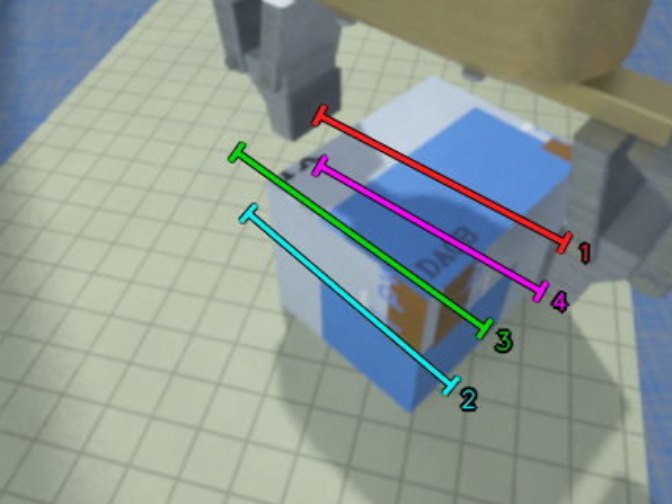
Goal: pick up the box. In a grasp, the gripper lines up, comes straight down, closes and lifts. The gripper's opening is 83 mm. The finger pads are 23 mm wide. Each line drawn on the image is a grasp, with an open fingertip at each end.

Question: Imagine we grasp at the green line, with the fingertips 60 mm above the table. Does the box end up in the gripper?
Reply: No.
